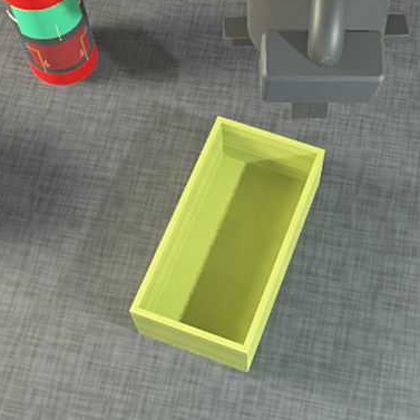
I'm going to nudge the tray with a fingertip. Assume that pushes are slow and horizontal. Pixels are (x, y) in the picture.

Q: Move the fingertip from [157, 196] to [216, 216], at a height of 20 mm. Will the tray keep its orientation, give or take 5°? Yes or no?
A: No

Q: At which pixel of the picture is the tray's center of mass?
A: [232, 245]

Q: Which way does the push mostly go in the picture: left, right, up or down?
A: right
